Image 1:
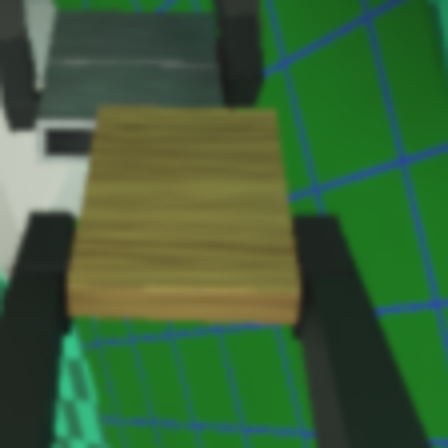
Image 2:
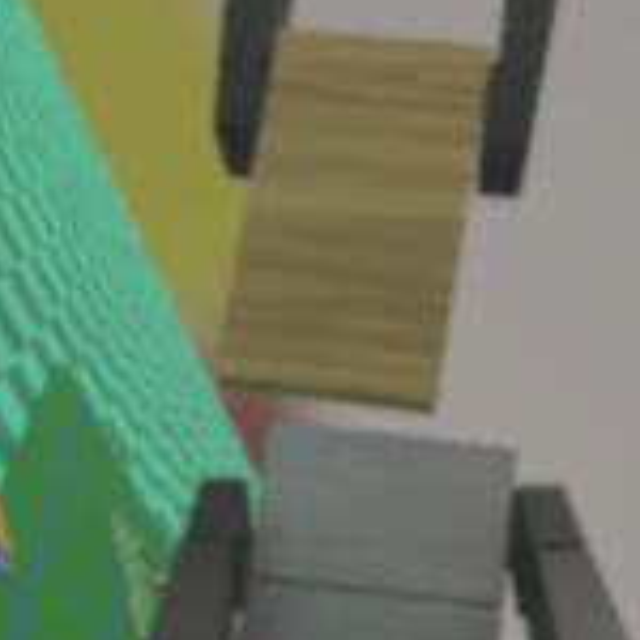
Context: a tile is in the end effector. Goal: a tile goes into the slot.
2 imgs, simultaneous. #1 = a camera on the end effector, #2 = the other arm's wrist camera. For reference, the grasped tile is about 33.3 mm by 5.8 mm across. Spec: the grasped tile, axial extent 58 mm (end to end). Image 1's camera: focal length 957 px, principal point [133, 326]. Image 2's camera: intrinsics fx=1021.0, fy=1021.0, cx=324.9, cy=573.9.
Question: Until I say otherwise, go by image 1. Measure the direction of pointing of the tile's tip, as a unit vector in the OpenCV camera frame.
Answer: [0.05, -0.62, 0.78]

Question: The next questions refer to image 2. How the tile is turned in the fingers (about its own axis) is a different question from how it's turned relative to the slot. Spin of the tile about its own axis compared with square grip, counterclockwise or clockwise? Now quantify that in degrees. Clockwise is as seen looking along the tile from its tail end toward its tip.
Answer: 0 deg

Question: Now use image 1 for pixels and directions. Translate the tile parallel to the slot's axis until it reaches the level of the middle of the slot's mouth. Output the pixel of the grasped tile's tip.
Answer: [185, 111]

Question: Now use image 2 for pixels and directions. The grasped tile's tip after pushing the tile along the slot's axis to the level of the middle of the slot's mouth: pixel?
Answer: [321, 418]

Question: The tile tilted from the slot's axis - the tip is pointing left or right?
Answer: Left

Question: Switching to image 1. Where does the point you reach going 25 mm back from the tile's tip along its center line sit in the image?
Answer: [184, 188]

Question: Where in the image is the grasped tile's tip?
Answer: [185, 121]

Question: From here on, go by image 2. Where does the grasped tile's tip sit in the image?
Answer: [324, 395]

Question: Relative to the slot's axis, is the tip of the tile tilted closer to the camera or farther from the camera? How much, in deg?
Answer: 4 deg farther

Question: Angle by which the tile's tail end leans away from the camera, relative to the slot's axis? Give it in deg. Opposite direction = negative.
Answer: -4

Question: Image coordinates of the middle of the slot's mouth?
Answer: [393, 443]

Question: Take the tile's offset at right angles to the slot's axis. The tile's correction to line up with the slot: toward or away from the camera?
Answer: Away

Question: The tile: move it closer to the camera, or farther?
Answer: Farther

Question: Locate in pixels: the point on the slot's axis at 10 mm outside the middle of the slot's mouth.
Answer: [401, 383]

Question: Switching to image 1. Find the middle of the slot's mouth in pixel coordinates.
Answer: [130, 144]

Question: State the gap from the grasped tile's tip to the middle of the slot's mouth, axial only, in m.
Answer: 0.004

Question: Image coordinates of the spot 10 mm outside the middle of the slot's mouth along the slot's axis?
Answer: [129, 172]

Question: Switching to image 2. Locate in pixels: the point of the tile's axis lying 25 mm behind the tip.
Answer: [351, 240]

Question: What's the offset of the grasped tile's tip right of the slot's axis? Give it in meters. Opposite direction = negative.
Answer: -0.011

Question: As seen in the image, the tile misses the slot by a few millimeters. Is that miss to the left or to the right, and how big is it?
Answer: To the left, 11 mm
